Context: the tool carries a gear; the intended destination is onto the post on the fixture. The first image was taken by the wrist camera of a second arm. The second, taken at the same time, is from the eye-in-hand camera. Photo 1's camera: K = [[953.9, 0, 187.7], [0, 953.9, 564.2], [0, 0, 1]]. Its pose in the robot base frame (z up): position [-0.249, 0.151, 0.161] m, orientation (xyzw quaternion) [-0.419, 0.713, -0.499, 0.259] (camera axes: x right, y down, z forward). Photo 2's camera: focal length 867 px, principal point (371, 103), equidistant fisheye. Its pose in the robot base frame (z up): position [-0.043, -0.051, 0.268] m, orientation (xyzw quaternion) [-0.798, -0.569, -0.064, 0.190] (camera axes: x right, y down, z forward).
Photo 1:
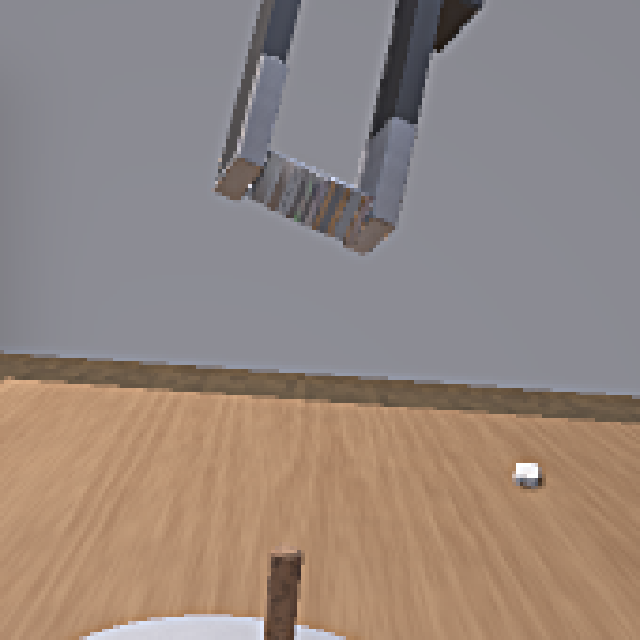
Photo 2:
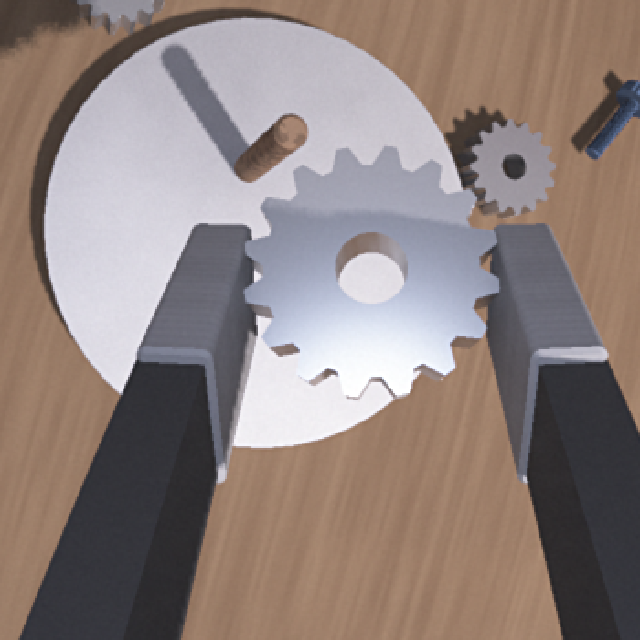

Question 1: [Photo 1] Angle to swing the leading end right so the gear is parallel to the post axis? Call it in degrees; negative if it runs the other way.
20
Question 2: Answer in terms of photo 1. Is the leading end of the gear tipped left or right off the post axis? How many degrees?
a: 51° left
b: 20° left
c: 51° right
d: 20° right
b
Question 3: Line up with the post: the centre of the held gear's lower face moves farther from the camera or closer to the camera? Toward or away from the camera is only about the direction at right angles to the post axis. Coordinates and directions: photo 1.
closer
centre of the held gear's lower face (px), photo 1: (300, 219)
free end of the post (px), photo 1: (287, 548)
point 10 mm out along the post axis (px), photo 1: (290, 512)
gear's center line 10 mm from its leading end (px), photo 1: (317, 181)
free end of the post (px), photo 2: (292, 130)
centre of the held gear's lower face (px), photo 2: (371, 284)
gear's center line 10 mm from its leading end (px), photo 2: (371, 271)
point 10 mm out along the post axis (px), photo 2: (302, 121)
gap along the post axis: 79 mm
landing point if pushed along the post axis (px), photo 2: (258, 295)
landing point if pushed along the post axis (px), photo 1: (276, 502)
